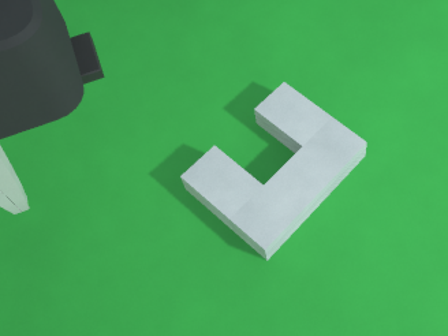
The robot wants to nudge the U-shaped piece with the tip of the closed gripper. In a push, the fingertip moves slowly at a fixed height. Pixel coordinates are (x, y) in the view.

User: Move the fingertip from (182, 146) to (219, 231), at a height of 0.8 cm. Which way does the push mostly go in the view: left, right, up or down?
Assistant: down

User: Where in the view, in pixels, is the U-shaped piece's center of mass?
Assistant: (281, 169)

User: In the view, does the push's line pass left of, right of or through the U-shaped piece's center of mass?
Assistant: Left of it

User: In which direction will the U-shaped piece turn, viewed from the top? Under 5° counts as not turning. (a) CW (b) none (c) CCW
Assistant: c
